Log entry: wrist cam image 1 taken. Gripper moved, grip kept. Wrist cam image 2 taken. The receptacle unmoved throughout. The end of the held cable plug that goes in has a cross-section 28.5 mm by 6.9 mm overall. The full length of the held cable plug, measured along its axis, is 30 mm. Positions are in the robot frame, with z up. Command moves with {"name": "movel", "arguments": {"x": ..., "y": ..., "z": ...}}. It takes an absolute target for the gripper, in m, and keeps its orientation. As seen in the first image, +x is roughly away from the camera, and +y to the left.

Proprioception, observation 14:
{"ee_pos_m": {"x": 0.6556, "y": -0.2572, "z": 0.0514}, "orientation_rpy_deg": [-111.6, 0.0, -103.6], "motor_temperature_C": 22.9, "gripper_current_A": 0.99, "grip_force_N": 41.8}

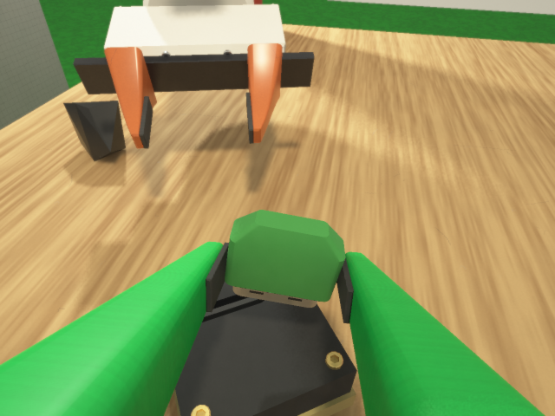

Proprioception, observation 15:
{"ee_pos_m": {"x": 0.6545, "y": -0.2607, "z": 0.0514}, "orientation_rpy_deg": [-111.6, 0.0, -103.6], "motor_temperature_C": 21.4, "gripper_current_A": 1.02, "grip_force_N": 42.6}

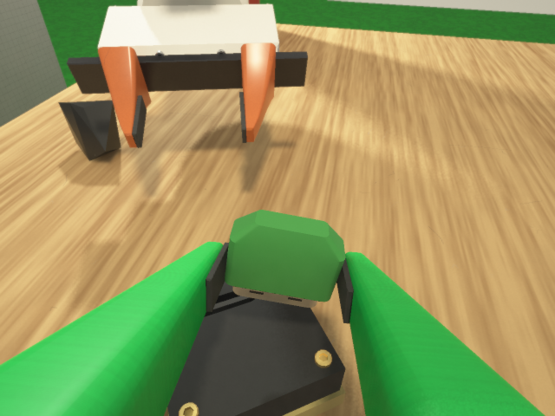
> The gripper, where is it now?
{"x": 0.6545, "y": -0.2607, "z": 0.0514}
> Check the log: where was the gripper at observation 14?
{"x": 0.6556, "y": -0.2572, "z": 0.0514}
